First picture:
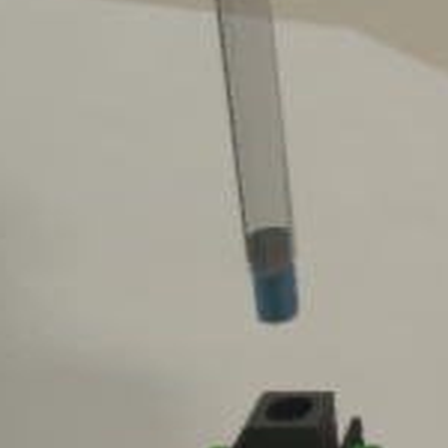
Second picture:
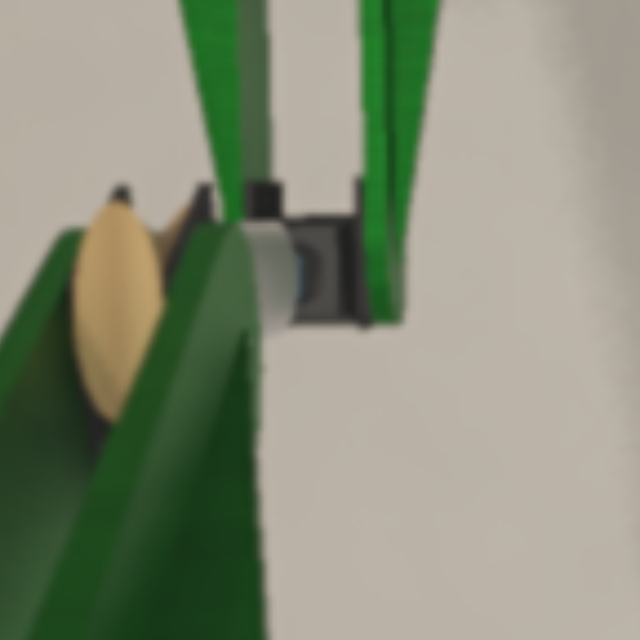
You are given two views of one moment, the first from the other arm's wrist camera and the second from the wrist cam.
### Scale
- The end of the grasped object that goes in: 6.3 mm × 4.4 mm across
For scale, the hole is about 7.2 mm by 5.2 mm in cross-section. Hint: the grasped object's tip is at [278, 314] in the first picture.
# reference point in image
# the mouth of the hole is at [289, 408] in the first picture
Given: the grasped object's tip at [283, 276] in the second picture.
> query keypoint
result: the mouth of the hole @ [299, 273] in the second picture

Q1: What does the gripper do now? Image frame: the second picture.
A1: It's lined up and straight, so push it straight in.
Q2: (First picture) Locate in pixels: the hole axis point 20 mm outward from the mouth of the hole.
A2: [271, 247]
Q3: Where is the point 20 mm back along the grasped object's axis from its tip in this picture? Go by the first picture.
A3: [259, 143]
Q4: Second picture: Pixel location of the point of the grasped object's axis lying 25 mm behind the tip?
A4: [243, 285]
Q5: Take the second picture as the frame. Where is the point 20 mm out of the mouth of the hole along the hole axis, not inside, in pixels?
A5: [271, 279]
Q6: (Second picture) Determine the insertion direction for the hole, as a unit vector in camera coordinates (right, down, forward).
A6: [-0.03, 0.01, 1.00]
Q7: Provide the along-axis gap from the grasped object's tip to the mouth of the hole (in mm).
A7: 12
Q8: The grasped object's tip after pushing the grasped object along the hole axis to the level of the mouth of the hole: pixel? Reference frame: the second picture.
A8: [299, 273]
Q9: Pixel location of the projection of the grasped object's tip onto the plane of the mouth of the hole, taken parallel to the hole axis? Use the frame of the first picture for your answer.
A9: [289, 408]
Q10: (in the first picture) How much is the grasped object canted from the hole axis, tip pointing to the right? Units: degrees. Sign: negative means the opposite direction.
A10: 0.0
